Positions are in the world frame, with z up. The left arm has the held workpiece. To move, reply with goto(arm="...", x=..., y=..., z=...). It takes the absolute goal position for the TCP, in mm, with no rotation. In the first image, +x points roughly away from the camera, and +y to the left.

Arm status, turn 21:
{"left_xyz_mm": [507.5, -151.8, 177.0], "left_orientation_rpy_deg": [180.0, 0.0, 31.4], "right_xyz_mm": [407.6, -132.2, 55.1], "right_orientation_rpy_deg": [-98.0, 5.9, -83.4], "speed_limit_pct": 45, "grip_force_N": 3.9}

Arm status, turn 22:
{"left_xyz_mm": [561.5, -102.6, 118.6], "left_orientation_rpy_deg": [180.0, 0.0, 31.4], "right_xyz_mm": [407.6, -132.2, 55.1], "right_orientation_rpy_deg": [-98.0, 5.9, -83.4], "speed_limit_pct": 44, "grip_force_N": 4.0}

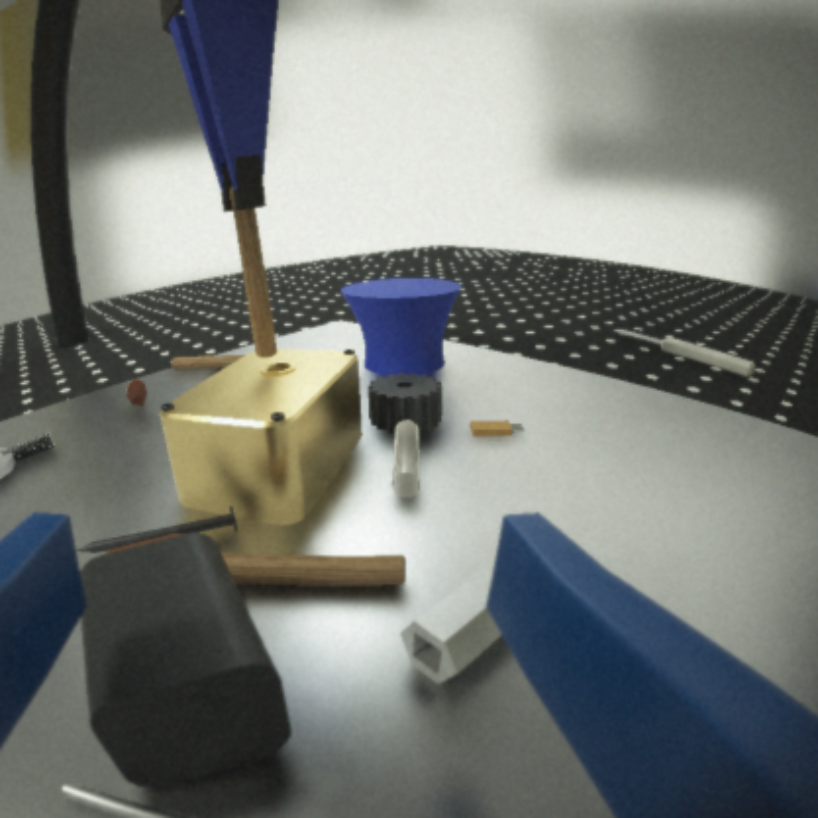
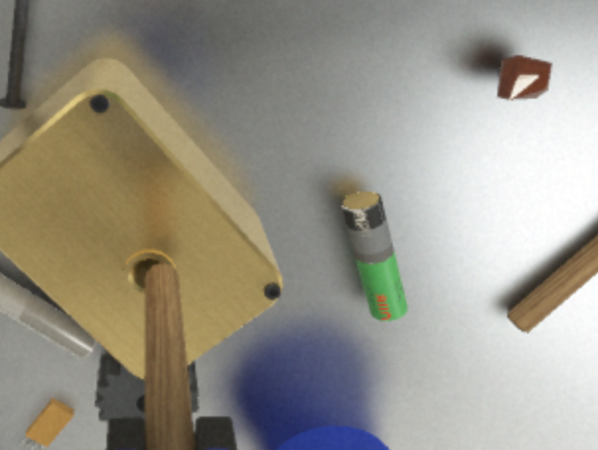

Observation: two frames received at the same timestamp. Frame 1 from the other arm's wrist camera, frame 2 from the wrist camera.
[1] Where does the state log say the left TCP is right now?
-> [561.5, -102.6, 118.6]

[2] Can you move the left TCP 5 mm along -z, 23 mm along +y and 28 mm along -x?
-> goto(arm="left", x=533.5, y=-79.6, z=113.6)
